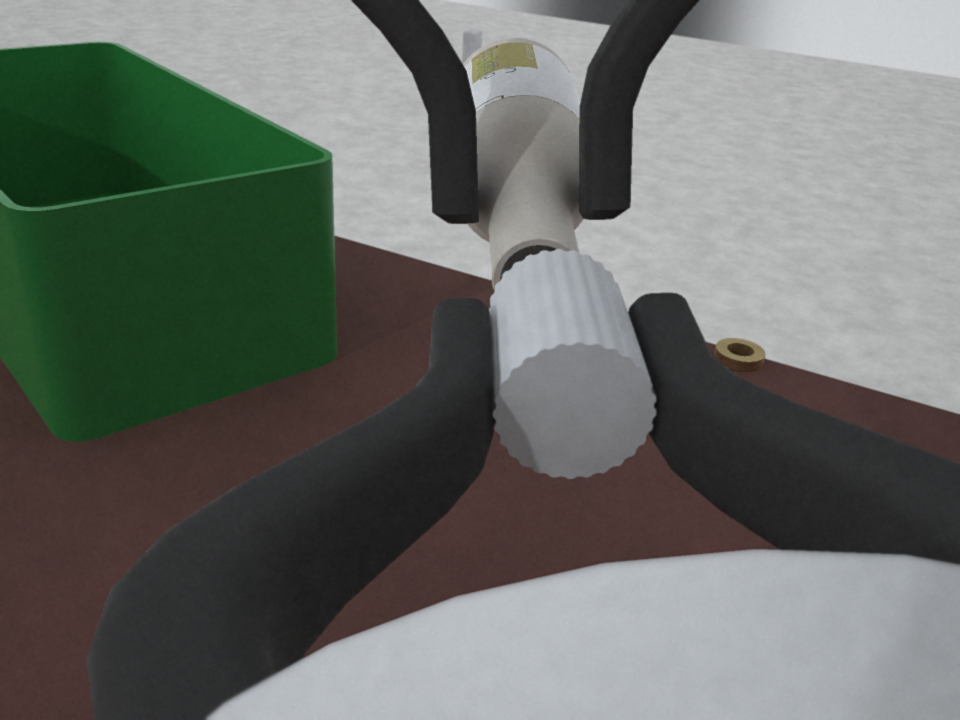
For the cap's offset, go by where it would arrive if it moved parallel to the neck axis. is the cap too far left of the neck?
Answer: no
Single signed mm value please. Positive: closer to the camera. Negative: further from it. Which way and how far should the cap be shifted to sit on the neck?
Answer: -1
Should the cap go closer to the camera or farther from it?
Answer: Farther
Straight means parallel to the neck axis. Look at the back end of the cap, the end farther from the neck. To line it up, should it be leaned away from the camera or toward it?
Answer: Away
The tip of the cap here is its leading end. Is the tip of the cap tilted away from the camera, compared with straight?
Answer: Yes
